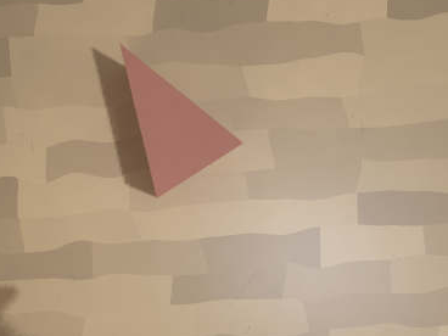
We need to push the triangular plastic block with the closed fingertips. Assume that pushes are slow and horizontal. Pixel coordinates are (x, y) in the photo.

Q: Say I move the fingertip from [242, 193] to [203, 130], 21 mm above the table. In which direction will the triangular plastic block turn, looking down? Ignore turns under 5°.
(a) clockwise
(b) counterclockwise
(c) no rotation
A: b
